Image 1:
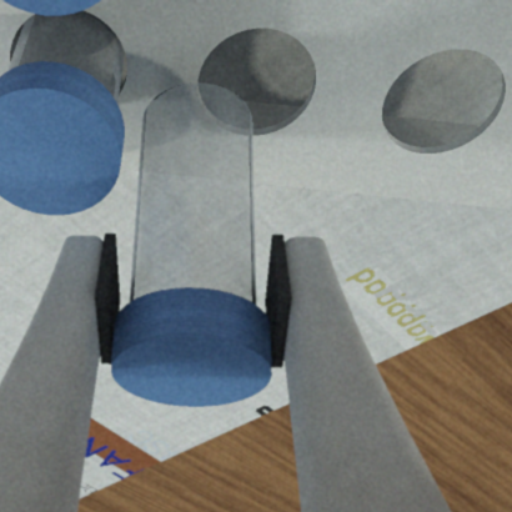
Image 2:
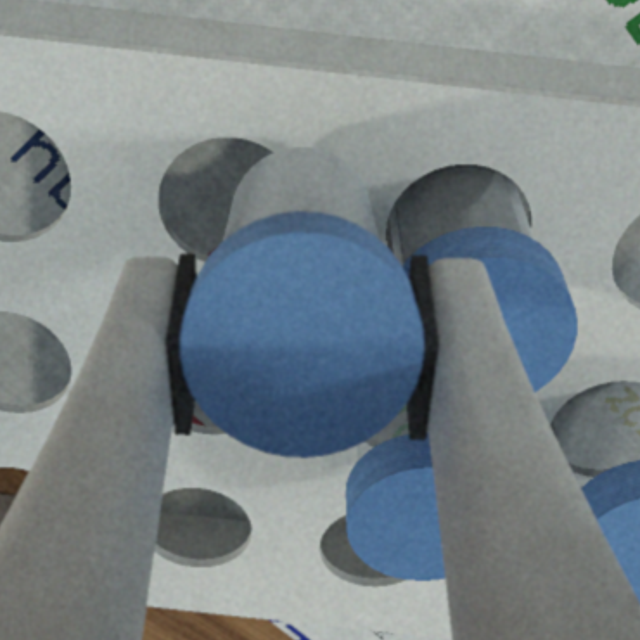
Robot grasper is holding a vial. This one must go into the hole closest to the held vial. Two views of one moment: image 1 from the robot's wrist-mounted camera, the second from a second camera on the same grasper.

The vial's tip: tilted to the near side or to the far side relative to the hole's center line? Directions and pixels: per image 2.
Far side
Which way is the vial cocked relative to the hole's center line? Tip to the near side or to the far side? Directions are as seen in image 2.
Far side
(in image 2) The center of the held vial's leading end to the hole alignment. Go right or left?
Left
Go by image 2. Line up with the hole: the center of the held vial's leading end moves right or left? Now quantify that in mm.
Left, 10 mm
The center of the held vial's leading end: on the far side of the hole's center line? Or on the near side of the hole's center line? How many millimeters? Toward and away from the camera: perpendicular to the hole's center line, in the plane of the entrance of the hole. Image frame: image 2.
Near side, 3 mm
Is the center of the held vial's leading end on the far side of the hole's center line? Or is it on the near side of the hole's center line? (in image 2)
Near side
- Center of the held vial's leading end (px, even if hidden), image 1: [197, 121]
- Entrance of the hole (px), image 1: [256, 85]
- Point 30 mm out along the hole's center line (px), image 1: [264, 188]
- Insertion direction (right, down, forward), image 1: [0.06, -0.75, 0.66]
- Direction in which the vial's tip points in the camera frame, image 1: [0.06, -0.88, 0.48]
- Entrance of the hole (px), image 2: [229, 204]
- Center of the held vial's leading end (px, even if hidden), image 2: [300, 215]
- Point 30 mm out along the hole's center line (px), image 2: [214, 318]
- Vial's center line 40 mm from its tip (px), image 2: [300, 316]
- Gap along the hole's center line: 8 mm
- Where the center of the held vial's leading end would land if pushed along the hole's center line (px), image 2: [301, 190]
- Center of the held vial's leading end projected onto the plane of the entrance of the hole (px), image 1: [197, 97]
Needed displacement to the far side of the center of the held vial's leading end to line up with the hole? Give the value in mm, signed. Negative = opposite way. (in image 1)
-2
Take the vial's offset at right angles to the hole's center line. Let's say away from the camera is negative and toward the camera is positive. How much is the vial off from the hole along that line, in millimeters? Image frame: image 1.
-2 mm
